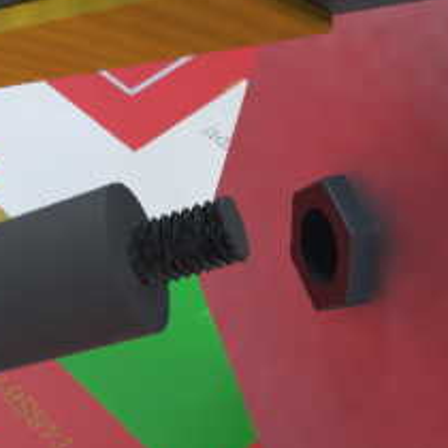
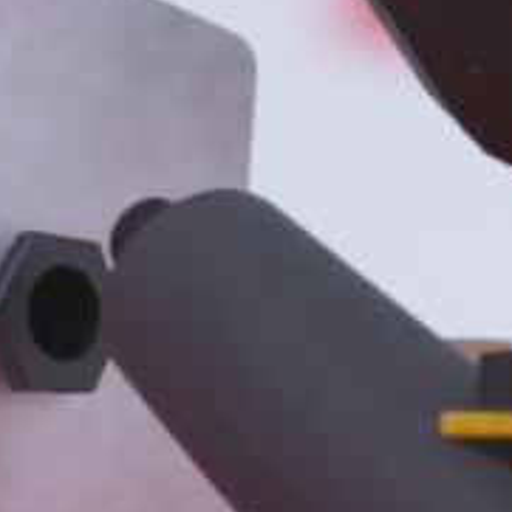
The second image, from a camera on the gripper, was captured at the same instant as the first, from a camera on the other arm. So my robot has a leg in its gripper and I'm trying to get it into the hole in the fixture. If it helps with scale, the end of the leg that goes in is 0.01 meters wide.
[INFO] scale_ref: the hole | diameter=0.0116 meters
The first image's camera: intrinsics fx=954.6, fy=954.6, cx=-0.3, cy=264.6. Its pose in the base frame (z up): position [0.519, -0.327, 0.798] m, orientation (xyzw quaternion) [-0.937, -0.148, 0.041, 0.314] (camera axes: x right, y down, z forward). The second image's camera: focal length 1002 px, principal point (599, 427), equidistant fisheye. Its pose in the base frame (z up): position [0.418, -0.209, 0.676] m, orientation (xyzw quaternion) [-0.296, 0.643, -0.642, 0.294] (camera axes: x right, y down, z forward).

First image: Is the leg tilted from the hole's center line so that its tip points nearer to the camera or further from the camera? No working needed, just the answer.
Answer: Nearer
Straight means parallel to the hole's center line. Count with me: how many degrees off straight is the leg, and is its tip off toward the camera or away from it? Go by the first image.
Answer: 33.3 degrees, toward the camera.
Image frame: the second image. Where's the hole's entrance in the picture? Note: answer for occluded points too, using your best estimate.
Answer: (65, 313)
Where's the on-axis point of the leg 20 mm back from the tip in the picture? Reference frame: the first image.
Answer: (106, 266)
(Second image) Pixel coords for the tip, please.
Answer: (147, 236)
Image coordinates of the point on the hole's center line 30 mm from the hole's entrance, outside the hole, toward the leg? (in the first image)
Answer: (119, 275)
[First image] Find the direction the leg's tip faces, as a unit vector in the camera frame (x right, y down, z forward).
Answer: [0.86, -0.27, -0.44]
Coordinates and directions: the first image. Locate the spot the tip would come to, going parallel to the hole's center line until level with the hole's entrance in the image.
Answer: (333, 213)
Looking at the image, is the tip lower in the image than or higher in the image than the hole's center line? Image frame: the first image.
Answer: Higher
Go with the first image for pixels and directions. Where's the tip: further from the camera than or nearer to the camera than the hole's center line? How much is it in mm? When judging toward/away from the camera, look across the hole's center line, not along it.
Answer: 6.2 mm nearer
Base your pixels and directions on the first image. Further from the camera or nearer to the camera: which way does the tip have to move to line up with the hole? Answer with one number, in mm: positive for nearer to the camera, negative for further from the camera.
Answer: -6.2
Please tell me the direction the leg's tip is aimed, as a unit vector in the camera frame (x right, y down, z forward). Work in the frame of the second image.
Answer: [-0.70, -0.53, 0.48]
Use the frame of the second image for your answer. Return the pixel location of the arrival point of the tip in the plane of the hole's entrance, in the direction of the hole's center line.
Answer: (68, 250)
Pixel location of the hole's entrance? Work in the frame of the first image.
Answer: (318, 246)
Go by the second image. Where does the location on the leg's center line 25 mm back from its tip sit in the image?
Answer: (253, 343)
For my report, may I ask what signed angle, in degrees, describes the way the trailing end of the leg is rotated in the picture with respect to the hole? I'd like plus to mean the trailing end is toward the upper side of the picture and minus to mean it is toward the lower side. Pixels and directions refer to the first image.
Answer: -8.2°
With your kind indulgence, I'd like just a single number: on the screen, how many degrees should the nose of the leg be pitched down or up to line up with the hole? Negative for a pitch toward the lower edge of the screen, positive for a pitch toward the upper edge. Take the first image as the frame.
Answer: -8.2°
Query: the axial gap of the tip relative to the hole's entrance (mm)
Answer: 14.1
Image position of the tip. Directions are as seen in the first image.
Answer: (237, 227)
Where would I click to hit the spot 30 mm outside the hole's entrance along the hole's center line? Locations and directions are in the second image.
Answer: (250, 293)
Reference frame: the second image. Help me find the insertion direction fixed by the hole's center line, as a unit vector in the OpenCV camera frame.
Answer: [-0.93, 0.00, 0.36]
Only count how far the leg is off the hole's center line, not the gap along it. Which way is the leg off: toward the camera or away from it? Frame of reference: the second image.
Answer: Away from the camera, 1.7 mm.
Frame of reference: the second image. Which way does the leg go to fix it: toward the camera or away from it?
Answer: Toward the camera, 1.7 mm.
